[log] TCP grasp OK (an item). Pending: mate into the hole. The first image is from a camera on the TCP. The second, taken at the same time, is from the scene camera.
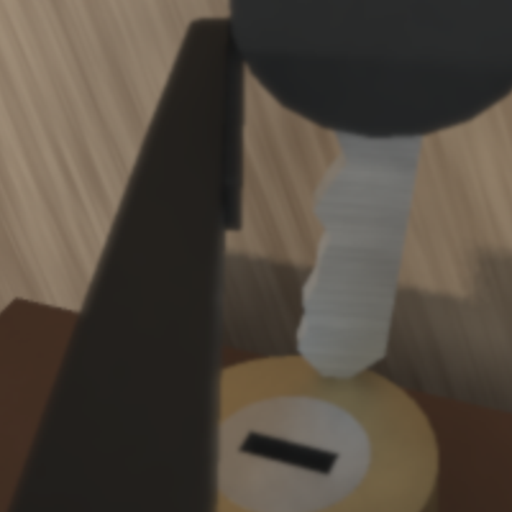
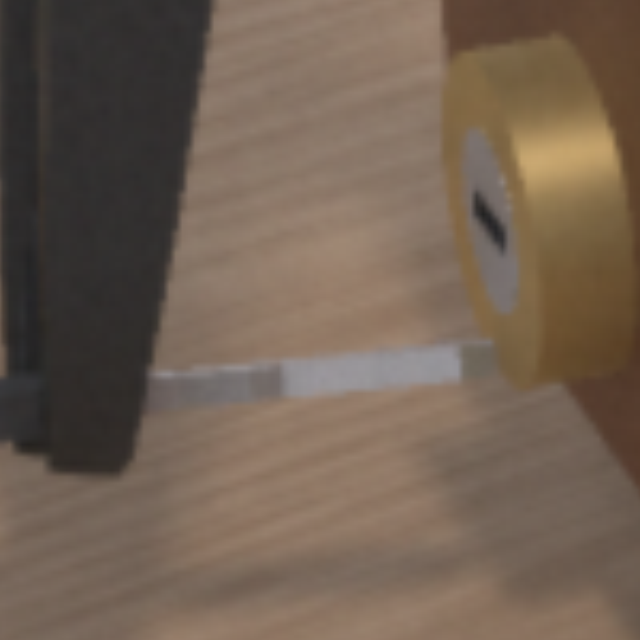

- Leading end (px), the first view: [335, 367]
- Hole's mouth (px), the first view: [288, 452]
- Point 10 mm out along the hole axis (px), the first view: [282, 361]
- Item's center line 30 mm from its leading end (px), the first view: [375, 100]
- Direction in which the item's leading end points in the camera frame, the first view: [-0.08, 0.88, 0.47]
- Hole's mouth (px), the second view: [490, 221]
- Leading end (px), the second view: [494, 357]
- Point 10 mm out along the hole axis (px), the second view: [363, 244]
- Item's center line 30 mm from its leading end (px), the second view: [103, 398]
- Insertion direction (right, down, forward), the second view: [0.94, -0.19, 0.27]
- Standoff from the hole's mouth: 0 mm
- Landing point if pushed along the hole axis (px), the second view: [499, 356]
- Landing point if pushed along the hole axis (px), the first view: [335, 371]
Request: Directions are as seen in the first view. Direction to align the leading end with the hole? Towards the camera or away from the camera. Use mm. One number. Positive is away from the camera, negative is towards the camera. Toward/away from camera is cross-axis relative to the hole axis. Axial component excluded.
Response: -10
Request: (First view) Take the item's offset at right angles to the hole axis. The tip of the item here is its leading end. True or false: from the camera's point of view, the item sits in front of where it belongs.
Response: False
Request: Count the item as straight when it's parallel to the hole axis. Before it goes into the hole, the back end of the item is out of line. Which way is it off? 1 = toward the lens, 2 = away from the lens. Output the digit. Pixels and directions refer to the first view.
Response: 1
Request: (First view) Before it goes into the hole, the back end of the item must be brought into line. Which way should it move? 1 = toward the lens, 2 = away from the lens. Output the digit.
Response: 2
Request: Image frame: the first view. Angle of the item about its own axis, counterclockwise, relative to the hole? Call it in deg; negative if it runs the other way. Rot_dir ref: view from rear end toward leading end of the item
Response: +23
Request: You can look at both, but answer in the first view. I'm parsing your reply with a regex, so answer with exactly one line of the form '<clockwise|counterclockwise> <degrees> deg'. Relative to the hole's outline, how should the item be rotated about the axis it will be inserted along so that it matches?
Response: clockwise 23 deg
